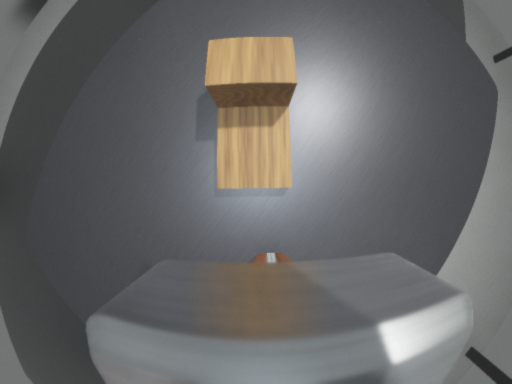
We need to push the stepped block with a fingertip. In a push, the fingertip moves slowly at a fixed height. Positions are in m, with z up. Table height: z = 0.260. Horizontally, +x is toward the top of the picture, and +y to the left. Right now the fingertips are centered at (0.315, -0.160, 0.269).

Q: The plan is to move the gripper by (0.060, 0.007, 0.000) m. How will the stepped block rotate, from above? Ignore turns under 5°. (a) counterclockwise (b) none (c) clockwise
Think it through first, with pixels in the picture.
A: The push goes from (270, 258) to (260, 166).
In the picture, it goes mostly up.
The center of mass is at (252, 100). Projected to the push's height, it's at (253, 105).
The push's line passes through the center of mass.
Pushing up, through the center of mass, slides it with almost no turn.
Answer: b

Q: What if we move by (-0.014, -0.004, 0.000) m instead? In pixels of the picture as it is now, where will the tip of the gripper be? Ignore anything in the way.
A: (276, 277)

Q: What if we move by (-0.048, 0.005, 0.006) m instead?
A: (262, 321)
